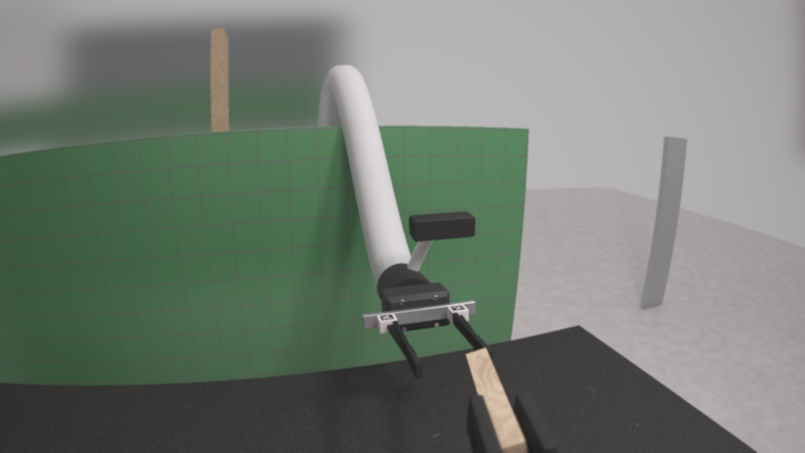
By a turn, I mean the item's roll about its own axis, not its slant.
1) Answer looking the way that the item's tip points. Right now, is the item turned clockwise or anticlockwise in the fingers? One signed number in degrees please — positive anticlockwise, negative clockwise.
19

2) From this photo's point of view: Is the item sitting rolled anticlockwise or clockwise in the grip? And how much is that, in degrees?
Anticlockwise, 19°

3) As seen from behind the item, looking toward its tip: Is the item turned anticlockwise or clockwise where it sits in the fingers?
Anticlockwise

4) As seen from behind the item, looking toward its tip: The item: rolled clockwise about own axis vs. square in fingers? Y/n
No
